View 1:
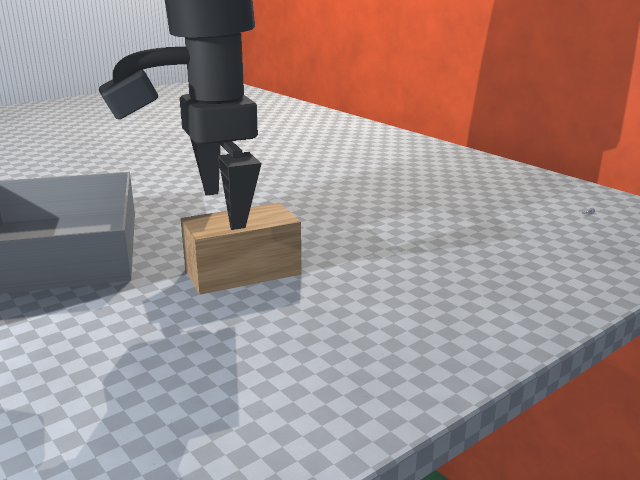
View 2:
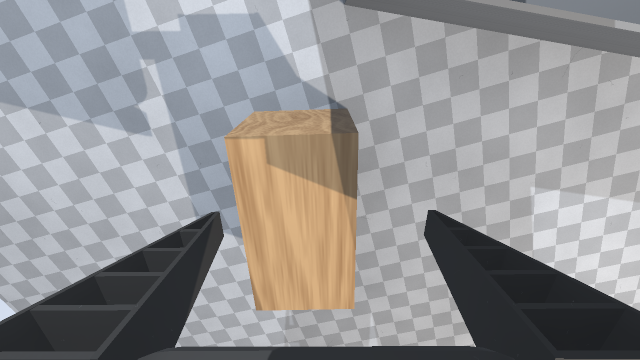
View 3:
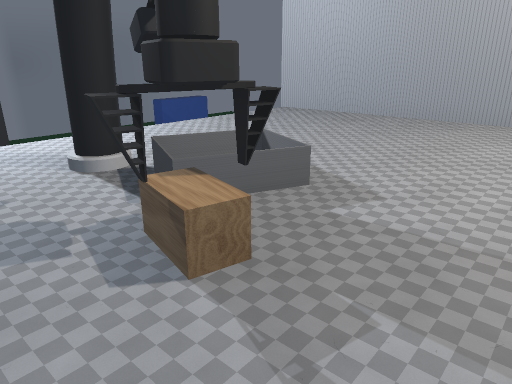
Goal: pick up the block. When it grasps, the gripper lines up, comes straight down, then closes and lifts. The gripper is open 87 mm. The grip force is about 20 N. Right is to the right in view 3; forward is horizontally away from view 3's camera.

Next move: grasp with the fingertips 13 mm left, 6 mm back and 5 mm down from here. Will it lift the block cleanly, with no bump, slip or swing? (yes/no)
no
